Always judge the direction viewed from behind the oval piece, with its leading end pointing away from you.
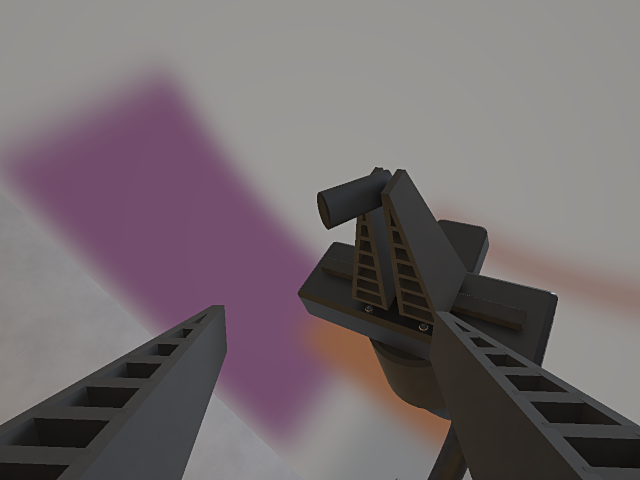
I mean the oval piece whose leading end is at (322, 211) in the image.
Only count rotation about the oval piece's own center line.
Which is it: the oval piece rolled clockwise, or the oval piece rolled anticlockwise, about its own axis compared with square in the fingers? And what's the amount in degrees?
16° clockwise
